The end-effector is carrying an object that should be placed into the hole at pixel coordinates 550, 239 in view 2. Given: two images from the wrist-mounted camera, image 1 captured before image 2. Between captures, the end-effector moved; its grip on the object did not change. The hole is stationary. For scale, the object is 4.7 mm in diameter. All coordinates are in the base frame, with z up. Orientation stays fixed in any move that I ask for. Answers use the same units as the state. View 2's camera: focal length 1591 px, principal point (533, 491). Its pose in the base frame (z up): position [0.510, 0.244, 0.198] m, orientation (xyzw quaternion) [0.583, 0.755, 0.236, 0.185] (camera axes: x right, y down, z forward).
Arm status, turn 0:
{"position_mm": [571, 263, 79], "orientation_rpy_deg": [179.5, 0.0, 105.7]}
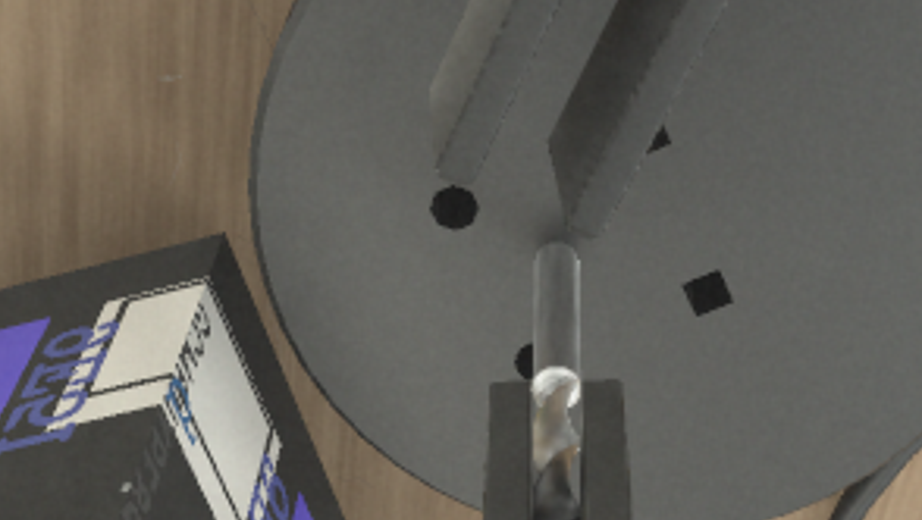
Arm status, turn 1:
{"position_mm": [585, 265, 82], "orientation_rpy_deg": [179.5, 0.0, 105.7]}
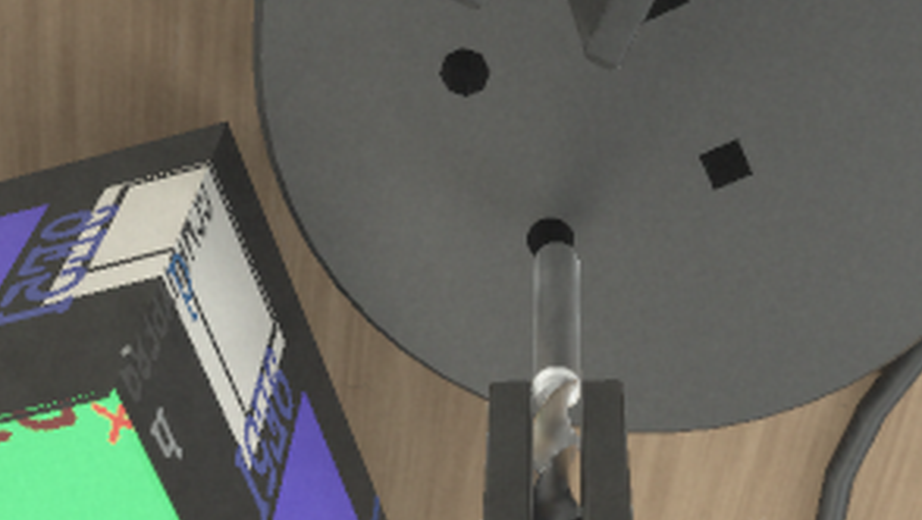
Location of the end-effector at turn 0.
[571, 263, 79]
